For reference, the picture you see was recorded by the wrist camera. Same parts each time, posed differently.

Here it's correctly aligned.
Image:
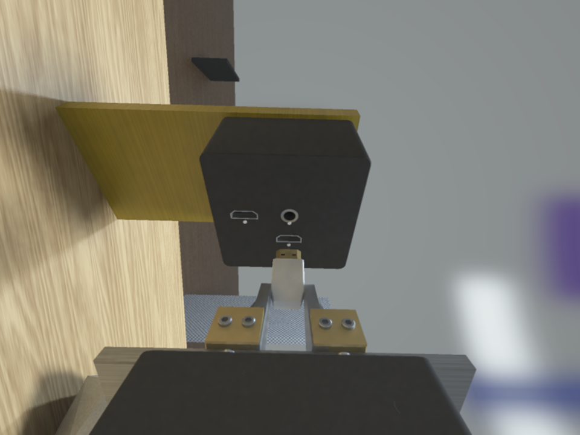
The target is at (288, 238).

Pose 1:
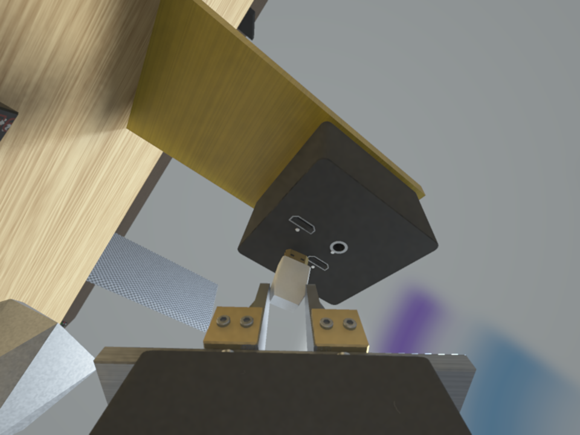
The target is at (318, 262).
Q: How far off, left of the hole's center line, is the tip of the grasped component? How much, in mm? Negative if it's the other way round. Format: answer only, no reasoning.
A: 12.8
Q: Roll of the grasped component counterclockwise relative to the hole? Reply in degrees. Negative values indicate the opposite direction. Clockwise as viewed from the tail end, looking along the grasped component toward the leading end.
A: 15
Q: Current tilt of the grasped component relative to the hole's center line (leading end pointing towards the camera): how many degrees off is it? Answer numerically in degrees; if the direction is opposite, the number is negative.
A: -3
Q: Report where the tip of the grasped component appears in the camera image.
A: (297, 254)
